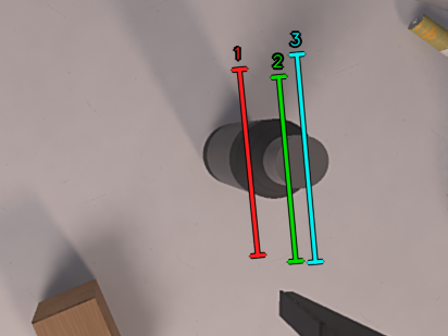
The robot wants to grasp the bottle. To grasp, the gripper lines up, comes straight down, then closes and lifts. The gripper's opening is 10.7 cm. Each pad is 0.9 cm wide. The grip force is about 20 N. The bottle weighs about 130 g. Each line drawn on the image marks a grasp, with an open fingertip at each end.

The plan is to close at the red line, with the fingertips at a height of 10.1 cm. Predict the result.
The fingers miss it, and close on air.
